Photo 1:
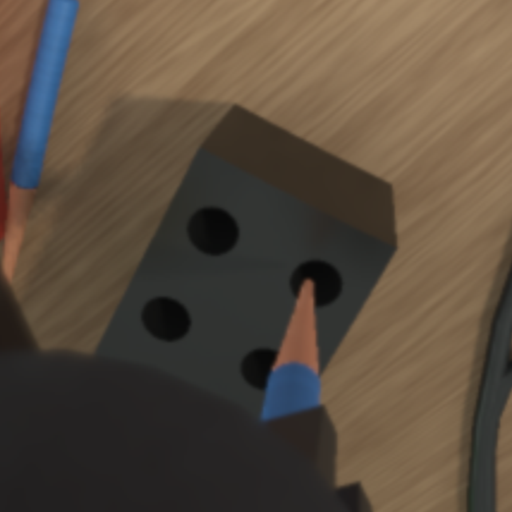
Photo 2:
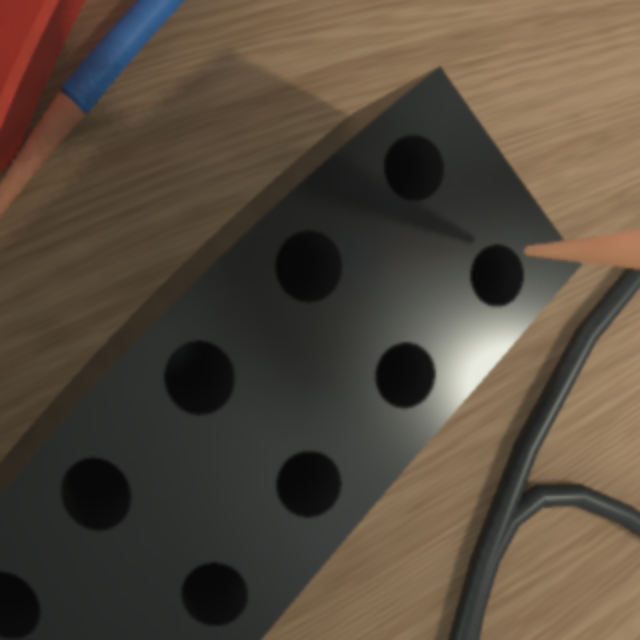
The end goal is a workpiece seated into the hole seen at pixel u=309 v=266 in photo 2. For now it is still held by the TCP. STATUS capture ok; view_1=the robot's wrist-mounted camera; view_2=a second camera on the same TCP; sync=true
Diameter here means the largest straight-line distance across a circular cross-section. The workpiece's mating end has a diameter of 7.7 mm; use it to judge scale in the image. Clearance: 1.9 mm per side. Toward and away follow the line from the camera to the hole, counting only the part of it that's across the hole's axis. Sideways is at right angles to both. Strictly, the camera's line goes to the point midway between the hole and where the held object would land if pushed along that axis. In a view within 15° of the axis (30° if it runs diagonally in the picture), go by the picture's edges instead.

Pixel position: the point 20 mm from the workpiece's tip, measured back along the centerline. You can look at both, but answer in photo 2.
x=601, y=249

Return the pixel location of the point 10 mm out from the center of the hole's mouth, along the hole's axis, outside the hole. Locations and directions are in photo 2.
x=326, y=266

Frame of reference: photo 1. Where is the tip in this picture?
x=308, y=282

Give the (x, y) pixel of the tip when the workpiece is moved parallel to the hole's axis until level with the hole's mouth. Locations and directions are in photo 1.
x=311, y=266

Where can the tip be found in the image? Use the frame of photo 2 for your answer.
x=528, y=251

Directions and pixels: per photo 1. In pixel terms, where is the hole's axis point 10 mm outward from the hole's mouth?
x=155, y=338

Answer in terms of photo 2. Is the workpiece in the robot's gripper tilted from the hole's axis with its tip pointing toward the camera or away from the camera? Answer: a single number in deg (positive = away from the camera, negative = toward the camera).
-1.1

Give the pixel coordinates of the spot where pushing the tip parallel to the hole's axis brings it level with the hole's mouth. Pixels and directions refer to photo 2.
x=499, y=251

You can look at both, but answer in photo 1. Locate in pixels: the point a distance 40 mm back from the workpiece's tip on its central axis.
x=296, y=373

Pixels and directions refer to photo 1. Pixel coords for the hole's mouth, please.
x=166, y=319

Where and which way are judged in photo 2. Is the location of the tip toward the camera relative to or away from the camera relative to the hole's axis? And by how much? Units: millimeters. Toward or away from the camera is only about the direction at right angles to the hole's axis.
Away, 36.2 mm

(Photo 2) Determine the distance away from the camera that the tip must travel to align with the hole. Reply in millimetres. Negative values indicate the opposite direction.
-36.2
